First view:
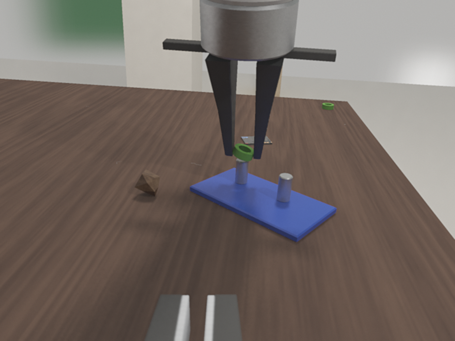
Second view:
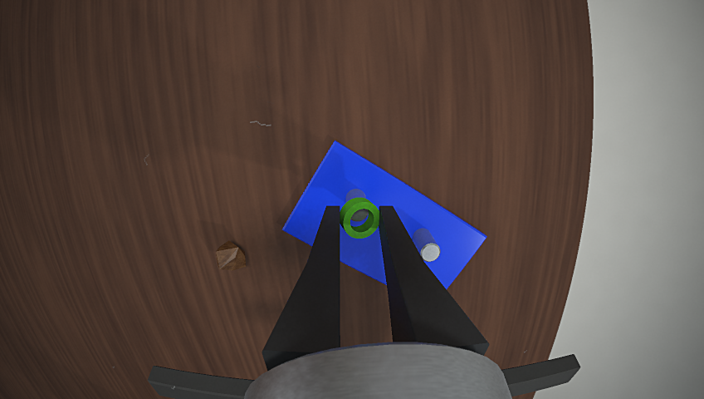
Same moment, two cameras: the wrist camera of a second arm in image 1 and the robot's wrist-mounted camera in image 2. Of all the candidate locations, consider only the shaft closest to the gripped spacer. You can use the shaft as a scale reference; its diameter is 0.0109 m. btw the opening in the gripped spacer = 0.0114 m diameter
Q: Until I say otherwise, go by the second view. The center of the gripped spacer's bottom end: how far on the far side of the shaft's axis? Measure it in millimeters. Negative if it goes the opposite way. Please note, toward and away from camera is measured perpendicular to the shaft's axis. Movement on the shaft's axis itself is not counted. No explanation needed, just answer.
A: 0.4
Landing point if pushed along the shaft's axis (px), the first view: (241,159)
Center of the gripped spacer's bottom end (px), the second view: (357,215)
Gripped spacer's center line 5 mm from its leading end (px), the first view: (244,150)
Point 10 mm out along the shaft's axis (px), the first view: (243,148)
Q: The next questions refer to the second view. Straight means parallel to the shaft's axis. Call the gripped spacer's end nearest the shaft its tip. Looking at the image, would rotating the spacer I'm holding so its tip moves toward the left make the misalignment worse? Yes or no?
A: Yes
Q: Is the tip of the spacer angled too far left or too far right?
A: Too far left
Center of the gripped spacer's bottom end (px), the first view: (242,155)
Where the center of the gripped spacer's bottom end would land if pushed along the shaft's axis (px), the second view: (356,212)
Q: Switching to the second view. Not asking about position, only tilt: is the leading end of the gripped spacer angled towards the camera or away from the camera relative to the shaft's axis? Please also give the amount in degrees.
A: Towards, 4 degrees
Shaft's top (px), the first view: (242,159)
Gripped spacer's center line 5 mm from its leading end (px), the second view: (360,219)
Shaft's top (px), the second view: (357,211)
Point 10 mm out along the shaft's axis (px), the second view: (358,219)
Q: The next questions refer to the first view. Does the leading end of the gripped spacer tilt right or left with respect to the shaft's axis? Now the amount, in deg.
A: Left, 17 degrees
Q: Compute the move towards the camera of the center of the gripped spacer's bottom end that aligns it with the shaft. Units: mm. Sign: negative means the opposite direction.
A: -0.5
